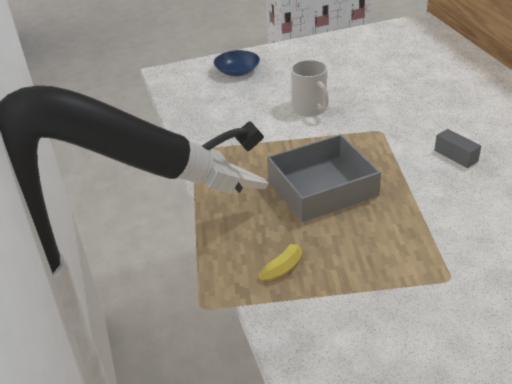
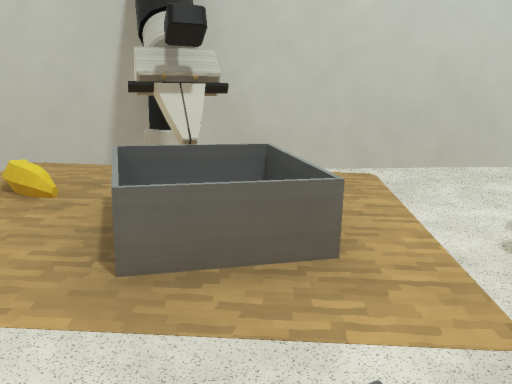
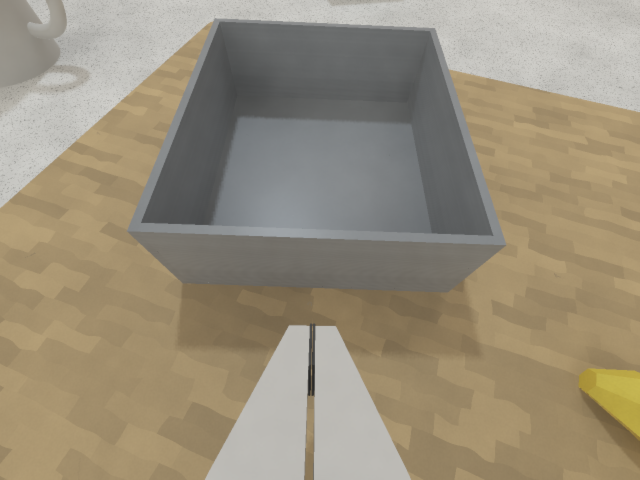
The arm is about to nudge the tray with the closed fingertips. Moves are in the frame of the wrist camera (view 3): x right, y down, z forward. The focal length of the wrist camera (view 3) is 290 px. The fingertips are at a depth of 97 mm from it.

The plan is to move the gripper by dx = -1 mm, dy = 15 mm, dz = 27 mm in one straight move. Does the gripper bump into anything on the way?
No.

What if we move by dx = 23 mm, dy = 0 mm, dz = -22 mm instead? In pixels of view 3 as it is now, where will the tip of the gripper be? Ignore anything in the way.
[399, 367]

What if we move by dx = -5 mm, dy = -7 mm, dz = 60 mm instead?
[305, 286]
